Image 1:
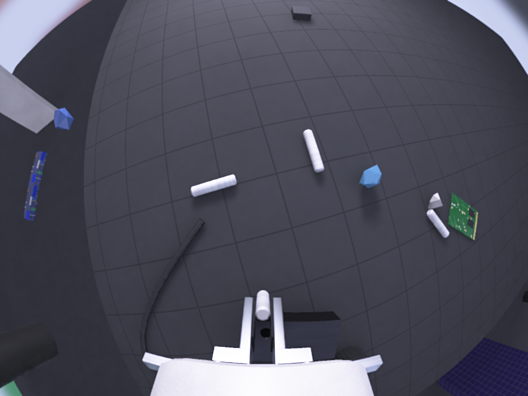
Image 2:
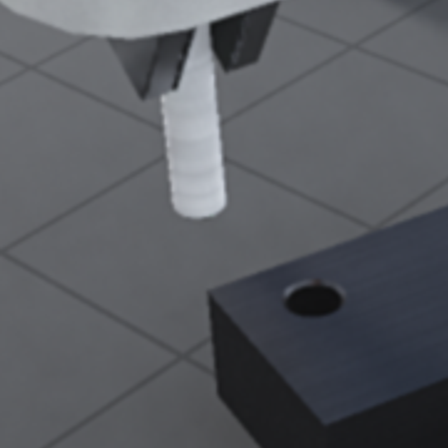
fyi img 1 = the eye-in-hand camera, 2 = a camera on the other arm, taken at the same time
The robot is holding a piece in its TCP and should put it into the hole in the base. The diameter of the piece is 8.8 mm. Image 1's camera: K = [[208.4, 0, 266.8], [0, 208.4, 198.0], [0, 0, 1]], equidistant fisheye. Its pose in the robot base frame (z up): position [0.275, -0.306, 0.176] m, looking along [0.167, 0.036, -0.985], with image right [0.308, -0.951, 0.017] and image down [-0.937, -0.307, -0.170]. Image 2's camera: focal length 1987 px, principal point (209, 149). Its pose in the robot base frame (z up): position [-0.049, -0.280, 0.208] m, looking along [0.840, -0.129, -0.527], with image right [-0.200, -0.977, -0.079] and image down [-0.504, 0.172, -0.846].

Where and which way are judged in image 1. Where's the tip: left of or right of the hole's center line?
Left

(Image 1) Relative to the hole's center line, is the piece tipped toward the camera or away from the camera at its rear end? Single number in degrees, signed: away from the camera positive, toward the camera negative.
0

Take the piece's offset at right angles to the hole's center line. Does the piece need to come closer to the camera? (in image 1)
No.

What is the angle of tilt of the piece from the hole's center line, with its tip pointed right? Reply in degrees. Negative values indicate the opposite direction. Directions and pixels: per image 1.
0
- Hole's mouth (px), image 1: (266, 333)
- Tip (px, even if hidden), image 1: (263, 295)
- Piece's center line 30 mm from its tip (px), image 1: (262, 308)
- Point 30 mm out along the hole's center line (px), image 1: (266, 352)
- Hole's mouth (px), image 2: (314, 298)
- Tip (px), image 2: (200, 208)
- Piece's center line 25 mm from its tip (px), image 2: (187, 80)
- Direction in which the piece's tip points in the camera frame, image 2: [0.08, 0.85, 0.52]
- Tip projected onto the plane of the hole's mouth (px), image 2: (200, 209)
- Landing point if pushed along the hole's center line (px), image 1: (263, 295)

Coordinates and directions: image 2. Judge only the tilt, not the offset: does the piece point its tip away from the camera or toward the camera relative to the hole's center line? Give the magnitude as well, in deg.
0°
